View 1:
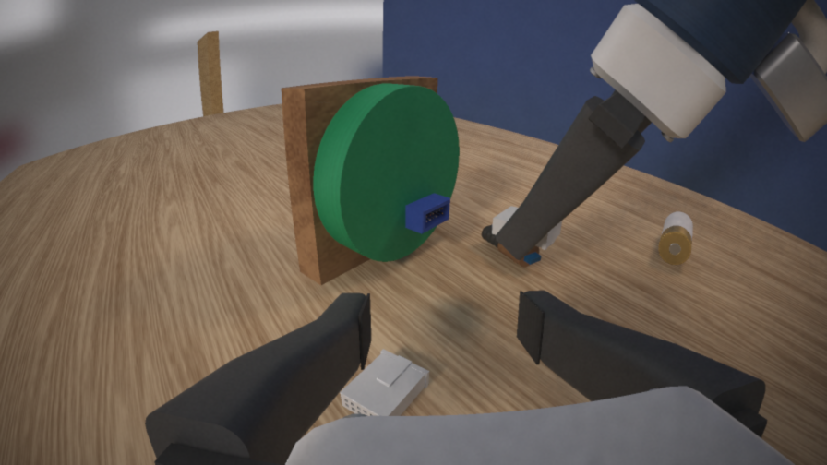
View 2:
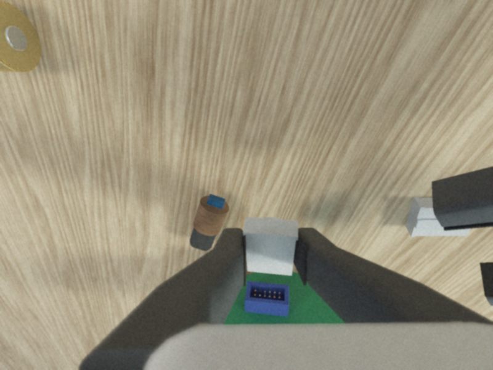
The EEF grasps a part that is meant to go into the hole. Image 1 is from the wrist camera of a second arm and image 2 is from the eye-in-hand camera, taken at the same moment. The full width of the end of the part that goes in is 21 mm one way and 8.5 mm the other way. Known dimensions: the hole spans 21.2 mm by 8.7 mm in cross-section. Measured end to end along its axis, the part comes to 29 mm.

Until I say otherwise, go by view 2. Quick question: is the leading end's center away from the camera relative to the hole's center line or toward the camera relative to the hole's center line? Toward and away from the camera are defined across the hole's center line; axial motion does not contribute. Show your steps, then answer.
View 2: leading end at (270, 265), hole at (267, 292)
View 1: leading end at (501, 219), hole at (437, 215)
Let g be the gap along the axis, d the offset away from view 2's camera, and s the offset to the right in view 2
s ≈ 0.5 mm
In view 2 it looks 12.2 mm out along the axis: 0.53 g + 0.85 d = 12.2
In view 1 it looks 31.6 mm out along the axis: 0.85 g + 0.26 d - 0.46 s = 31.6
Solving: g = 40.8 mm, d = -11.1 mm
Answer: toward
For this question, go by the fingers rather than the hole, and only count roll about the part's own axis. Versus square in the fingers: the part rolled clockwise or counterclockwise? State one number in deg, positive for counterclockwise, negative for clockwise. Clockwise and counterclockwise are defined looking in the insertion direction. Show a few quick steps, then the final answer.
Across its leading end, its midline runs from (248, 263) to (291, 268)
Square in the fingers, that would run from (248, 266) to (291, 265)
So it's rolled about 8° clockwise
Answer: -8
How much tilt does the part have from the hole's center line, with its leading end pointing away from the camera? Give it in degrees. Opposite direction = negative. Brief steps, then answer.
Leading end at (270, 265)
20 mm back along its center line: (270, 239)
If it were straight, that would be at (271, 237)
The difference has a component of 2.0 px toward the camera
At about 1.7 px/mm, that's 2.0 / 1.7 = 1.2 mm
Its tail end leans asin(1.2 / 20) = 3° that way, so its leading end points away from the camera
Answer: +3
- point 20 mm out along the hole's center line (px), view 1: (466, 226)
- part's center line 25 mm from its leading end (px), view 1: (547, 231)
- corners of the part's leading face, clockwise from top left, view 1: (492, 217), (510, 205), (509, 220), (491, 233)
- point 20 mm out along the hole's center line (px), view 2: (268, 272)
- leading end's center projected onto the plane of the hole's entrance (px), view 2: (267, 309)
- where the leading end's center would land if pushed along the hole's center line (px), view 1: (437, 198)
